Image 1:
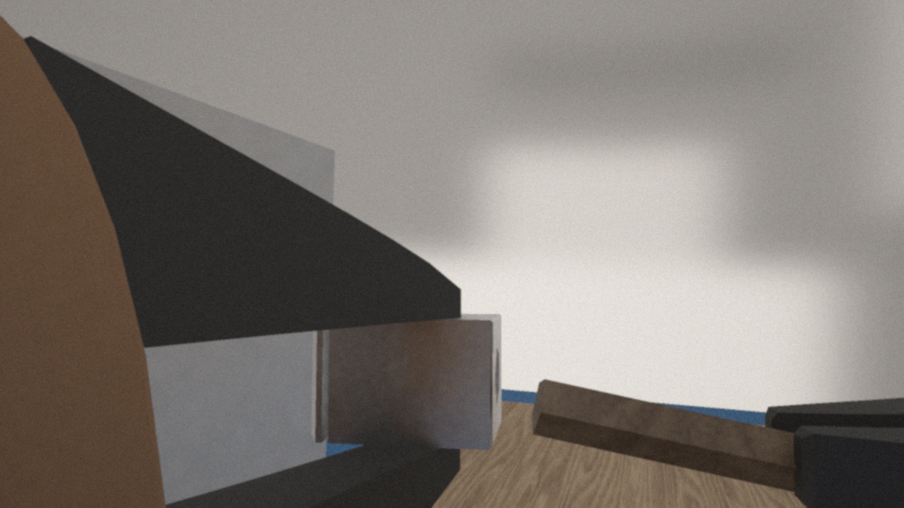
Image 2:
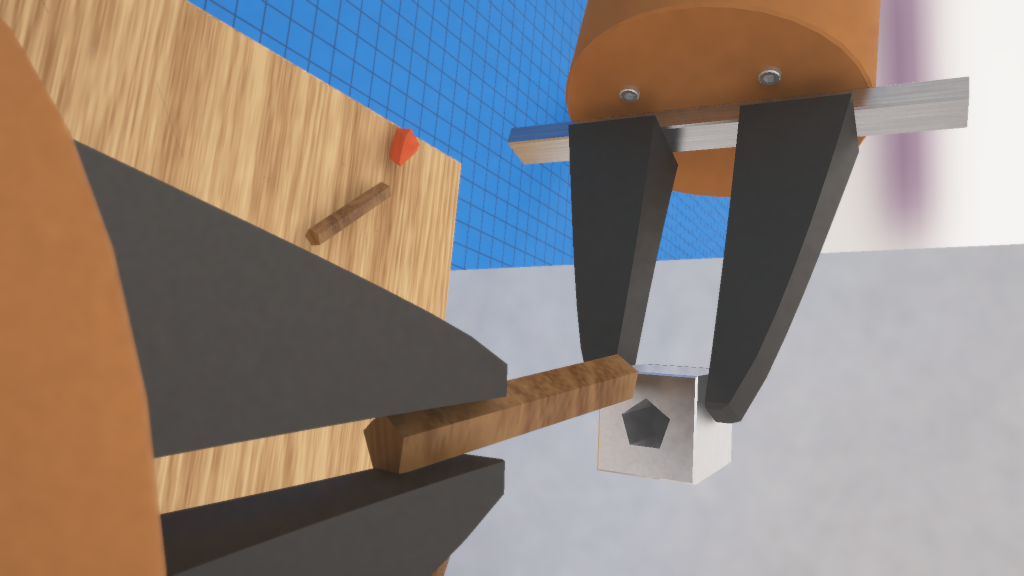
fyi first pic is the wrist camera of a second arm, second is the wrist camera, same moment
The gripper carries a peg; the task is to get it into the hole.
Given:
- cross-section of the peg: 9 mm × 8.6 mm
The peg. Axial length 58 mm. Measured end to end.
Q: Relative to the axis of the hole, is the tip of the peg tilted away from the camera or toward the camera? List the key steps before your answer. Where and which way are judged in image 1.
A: If it were straight, the peg would be seen about 89° from end-on
It's seen about 98° from end-on
Its rear end leans 98 - 89 = 9° away from the camera, so its tip points toward the camera
Final answer: Toward
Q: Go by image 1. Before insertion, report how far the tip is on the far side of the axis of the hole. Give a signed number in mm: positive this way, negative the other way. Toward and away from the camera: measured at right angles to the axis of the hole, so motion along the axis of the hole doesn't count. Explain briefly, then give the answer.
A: Image 1: tip at [537, 404], hole at [497, 375]
Image 2: tip at [619, 378], hole at [645, 424]
Let g be the gap along the axis, d the offset away from image 1's camera, and s the offset downward in image 1
s ≈ 4.6 mm
In image 1 it looks 6.5 mm out along the axis: 1.0 g + 0.07 d = 6.5
In image 2 it looks -10.1 mm across the axis (down is positive): 0.85 d - 0.53 s = -10.1
Solving: g = 7.1 mm, d = -9.0 mm
Final answer: -9.0
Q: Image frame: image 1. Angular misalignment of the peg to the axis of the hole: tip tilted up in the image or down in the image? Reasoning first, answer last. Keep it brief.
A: Tip at [537, 404]
30 mm back along its center line: [722, 445]
If it were straight, that would be at [734, 410]
The difference has a component of 36.2 px down in the image
At about 6.61 px/mm, that's 36.2 / 6.61 = 5.5 mm
Its rear end leans asin(5.5 / 30) = 11° that way, so its tip points up in the image
Final answer: Up
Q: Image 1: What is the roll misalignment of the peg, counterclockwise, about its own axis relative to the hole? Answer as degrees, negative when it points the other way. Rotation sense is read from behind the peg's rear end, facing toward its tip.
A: 3
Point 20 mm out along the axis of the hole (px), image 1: [613, 378]
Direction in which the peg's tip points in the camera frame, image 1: [-0.98, -0.21, 0.03]
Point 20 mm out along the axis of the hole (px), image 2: [606, 437]
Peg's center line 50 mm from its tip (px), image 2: [426, 432]
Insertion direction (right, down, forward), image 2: [0.50, 0.05, 0.86]
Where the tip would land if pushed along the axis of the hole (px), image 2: [632, 376]
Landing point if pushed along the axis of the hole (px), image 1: [492, 403]
